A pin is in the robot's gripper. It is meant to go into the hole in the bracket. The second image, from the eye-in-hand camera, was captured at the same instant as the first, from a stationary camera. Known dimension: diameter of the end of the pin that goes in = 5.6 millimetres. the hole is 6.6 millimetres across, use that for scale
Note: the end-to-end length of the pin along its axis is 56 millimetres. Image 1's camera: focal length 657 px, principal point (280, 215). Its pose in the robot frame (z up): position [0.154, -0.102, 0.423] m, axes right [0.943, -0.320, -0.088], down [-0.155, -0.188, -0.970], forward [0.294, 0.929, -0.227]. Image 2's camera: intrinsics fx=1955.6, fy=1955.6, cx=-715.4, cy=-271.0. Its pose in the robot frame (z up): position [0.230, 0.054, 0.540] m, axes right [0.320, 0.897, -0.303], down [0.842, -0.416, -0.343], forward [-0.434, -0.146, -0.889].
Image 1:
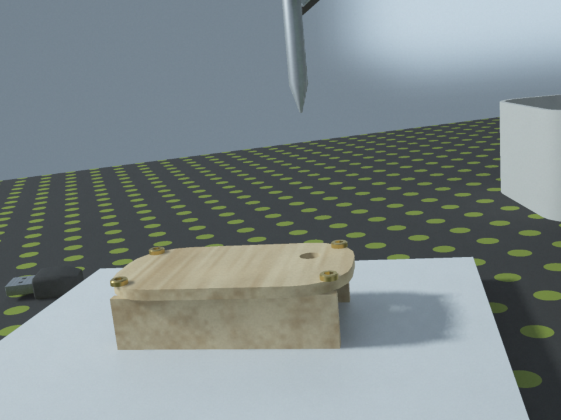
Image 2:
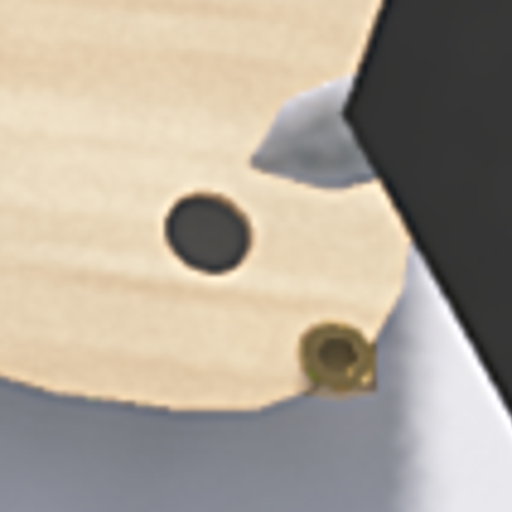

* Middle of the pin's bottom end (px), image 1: (301, 112)
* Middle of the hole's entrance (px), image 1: (310, 255)
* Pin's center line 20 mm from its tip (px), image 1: (295, 45)
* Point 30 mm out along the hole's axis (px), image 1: (302, 159)
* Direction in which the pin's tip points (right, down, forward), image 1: [0.08, 0.99, -0.08]
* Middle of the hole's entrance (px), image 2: (208, 232)
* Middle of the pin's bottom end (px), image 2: (255, 163)
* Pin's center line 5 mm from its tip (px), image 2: (295, 150)
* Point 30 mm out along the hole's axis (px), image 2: (261, 181)
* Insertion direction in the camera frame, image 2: [0.30, 0.34, 0.89]
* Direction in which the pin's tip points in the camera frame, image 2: [0.00, 0.36, 0.93]
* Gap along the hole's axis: 44 mm
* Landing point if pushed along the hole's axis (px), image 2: (179, 243)
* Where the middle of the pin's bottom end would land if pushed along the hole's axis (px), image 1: (312, 257)
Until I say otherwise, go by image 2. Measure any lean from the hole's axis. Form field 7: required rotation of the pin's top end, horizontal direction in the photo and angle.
Left, 18°
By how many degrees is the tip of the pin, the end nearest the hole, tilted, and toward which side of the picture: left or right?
18° to the left
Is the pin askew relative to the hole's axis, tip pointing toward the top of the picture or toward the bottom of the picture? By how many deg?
0°
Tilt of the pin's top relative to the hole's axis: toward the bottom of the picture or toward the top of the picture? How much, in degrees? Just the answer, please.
0°
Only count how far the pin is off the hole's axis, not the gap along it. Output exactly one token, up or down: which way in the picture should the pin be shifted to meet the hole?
up
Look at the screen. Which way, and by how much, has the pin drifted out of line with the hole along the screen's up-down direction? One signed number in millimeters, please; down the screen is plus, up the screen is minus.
+1 mm
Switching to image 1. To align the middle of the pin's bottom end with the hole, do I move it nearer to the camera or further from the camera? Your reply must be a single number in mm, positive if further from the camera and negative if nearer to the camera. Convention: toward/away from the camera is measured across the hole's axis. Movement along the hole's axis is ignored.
+2
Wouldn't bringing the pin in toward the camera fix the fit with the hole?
No
